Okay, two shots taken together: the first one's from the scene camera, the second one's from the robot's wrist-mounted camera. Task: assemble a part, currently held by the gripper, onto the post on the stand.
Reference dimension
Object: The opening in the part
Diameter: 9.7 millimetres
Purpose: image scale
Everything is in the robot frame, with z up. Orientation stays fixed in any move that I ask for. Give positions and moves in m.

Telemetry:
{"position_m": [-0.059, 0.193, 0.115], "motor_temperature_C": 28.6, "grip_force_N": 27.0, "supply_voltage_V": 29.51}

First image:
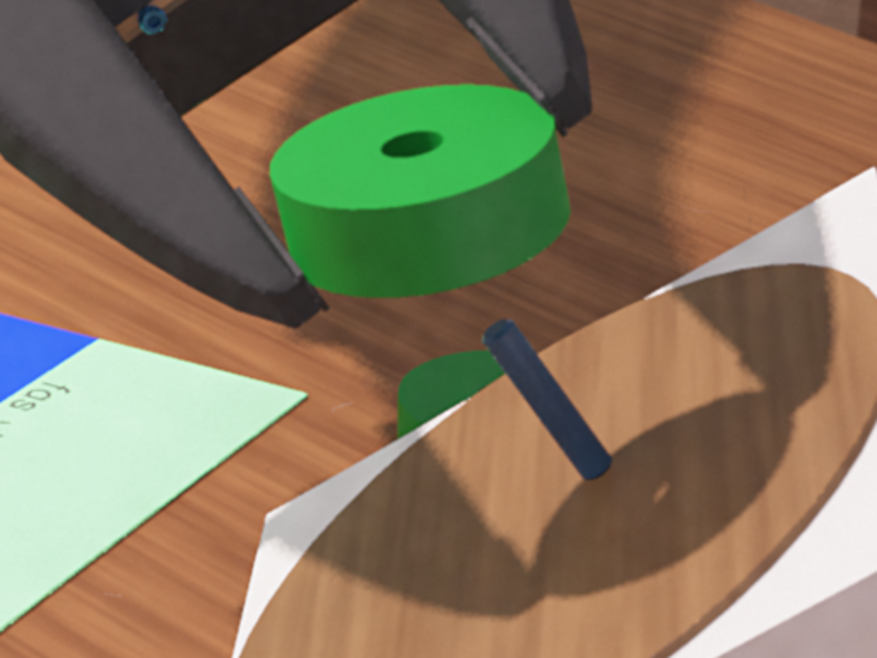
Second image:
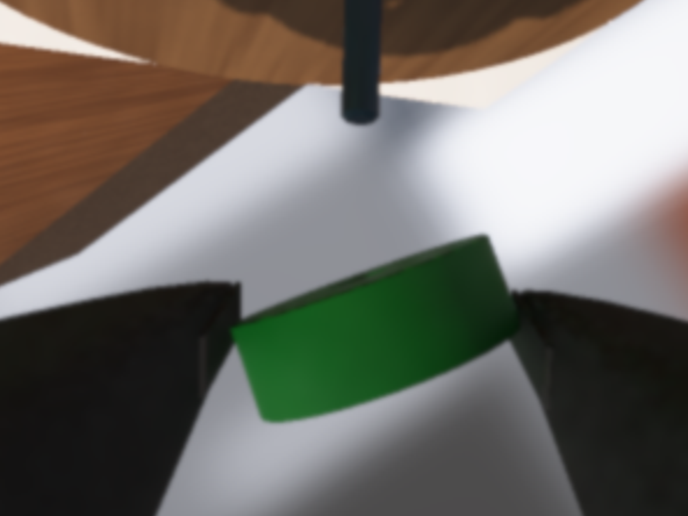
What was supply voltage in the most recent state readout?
29.51 V

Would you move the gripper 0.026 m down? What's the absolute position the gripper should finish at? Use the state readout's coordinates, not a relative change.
[-0.059, 0.193, 0.089]
